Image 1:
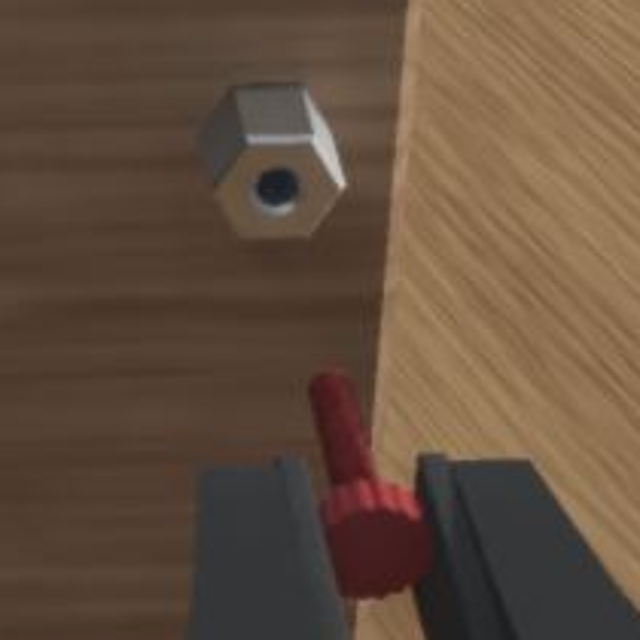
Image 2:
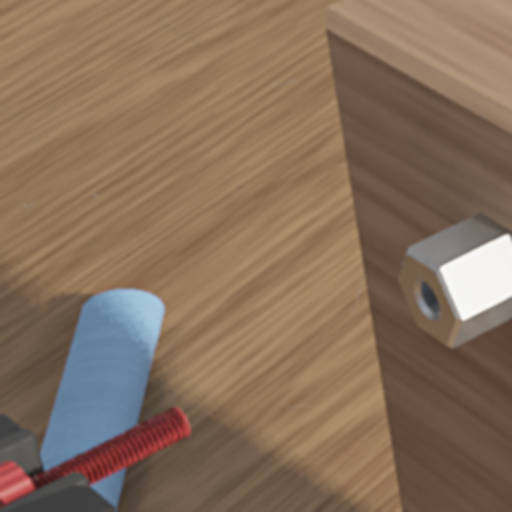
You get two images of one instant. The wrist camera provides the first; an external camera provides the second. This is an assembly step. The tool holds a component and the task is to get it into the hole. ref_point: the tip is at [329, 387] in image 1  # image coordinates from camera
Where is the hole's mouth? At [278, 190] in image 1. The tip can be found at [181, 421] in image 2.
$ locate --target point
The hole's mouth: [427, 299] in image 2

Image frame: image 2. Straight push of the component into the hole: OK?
Yes. It's lined up and straight, so push it straight in.
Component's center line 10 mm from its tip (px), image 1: [353, 477]
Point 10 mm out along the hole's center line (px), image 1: [296, 261]
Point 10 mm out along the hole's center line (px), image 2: [335, 345]
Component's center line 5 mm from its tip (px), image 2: [130, 446]
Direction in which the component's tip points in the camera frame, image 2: [0.74, -0.36, 0.56]
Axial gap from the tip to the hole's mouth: 25.9 mm
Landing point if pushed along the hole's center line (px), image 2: [426, 298]
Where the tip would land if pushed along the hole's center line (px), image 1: [278, 189]

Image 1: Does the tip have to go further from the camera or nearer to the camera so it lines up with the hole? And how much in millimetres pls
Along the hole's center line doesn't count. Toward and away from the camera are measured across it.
Further, 0.1 mm
